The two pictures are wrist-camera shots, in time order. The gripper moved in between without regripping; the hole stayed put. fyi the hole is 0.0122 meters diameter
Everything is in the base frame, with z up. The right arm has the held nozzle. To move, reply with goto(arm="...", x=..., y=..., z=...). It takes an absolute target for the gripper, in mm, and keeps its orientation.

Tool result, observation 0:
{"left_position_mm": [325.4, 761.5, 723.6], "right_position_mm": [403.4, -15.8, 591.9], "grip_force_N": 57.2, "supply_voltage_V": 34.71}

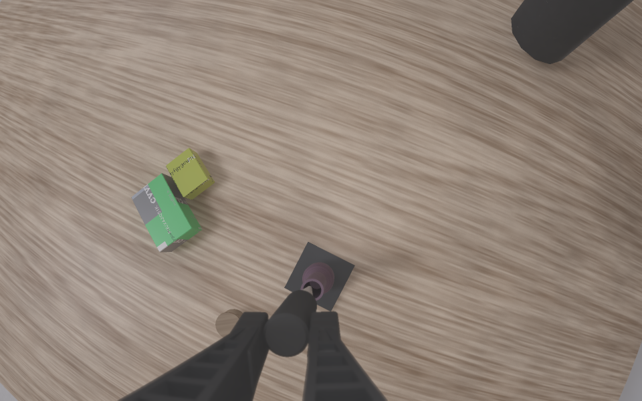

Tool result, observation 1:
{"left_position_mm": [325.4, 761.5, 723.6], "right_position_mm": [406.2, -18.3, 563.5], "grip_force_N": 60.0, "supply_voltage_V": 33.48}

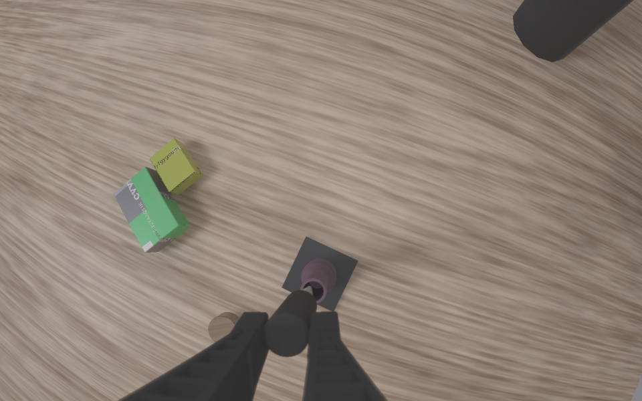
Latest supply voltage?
33.48 V
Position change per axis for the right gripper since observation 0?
[2.8, -2.5, -28.4]
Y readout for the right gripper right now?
-18.3
